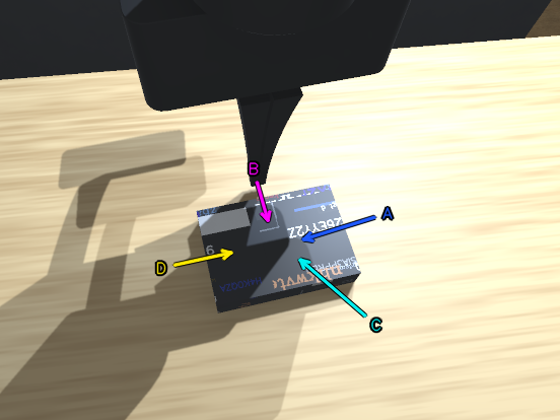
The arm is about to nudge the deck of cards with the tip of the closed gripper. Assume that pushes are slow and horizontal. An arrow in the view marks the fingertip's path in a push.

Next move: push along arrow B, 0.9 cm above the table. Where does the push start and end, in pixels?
From [257, 182] to [267, 220]

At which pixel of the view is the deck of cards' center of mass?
[275, 246]

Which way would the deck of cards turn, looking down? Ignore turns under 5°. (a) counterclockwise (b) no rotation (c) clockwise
b
